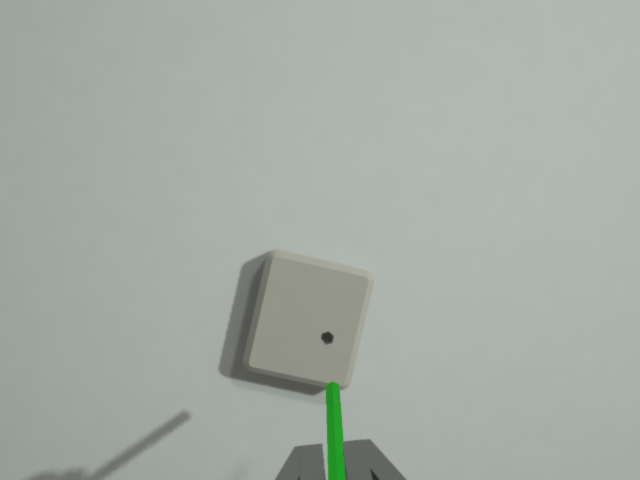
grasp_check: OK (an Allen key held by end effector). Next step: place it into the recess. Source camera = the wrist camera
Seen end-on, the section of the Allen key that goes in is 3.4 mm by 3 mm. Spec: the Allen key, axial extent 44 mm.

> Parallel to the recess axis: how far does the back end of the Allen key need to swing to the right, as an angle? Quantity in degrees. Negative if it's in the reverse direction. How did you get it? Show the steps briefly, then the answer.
Tip at [332, 387]
20 mm back along its center line: [335, 442]
If it were straight, that would be at [340, 422]
The difference has a component of 5.1 px to the left
At about 5.48 px/mm, that's 5.1 / 5.48 = 0.9 mm
Its back end leans asin(0.9 / 20) = 3° that way, so its tip points to the right
Answer: 3
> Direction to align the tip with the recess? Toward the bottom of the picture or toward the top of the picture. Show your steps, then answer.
Tip at [332, 387], recess at [327, 338]
Gap along the axis ≈ 32.2 mm
Pushed straight in, it lands at [324, 352]
Its miss has a component of 14.0 px toward the bottom of the picture
Scale that way ≈ 3.52 px/mm
Offset = 14.0 / 3.52 = 4.0 mm
Answer: Up
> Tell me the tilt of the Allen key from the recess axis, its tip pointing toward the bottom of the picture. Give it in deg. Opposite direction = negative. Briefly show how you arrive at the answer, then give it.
Tip at [332, 387]
20 mm back along its center line: [335, 442]
If it were straight, that would be at [340, 422]
The difference has a component of 20.9 px toward the bottom of the picture
At about 5.44 px/mm, that's 20.9 / 5.44 = 3.8 mm
Its back end leans asin(3.8 / 20) = 11° that way, so its tip points toward the top of the picture
Answer: -11
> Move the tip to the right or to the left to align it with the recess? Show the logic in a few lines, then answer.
Tip at [332, 387], recess at [327, 338]
Gap along the axis ≈ 32.2 mm
Pushed straight in, it lands at [324, 352]
Its miss has a component of 2.7 px to the left
Scale that way ≈ 3.54 px/mm
Offset = 2.7 / 3.54 = 0.8 mm
Answer: Right
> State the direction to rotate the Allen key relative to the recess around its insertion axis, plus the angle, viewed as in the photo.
clockwise, 18°
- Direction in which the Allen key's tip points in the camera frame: [0.00, -0.22, 0.98]
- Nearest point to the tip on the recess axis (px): [336, 369]
